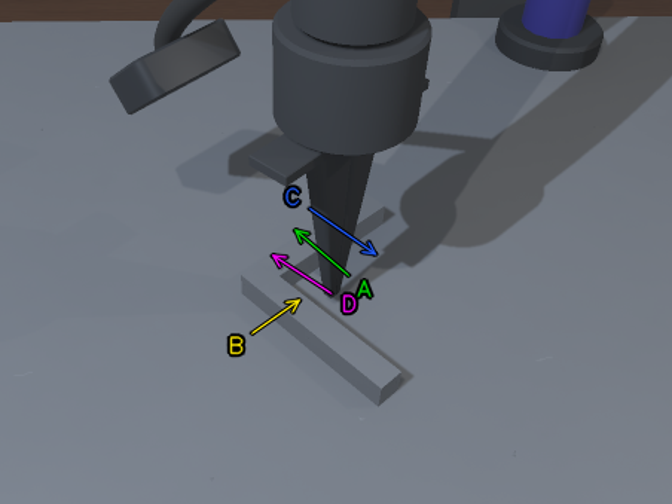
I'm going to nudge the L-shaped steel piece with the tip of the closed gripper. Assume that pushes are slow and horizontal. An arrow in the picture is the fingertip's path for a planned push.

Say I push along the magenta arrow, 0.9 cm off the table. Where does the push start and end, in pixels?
From (331, 293) to (273, 255)

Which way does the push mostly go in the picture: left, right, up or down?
left

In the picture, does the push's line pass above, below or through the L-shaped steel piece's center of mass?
Through it

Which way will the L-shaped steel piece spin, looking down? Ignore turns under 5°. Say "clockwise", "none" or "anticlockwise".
none
